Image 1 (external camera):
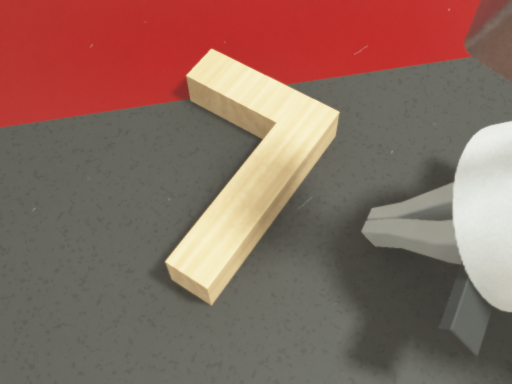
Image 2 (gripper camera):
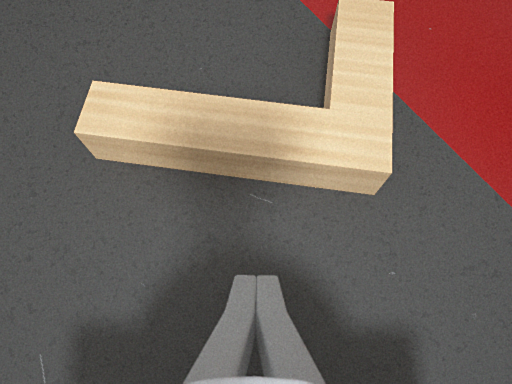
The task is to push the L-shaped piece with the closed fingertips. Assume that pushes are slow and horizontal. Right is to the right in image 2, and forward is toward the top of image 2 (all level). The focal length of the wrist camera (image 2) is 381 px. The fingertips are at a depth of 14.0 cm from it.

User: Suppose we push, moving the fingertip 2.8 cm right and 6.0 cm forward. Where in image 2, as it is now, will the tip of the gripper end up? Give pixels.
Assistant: [322, 145]

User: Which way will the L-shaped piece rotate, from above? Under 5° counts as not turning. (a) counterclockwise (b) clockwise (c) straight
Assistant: a

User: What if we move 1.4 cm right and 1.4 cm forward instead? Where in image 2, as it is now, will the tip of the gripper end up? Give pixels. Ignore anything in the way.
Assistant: [293, 252]

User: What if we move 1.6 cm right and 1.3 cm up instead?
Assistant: [302, 285]

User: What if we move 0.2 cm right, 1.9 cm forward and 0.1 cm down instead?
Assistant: [261, 240]

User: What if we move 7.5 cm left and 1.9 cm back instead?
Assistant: [42, 345]
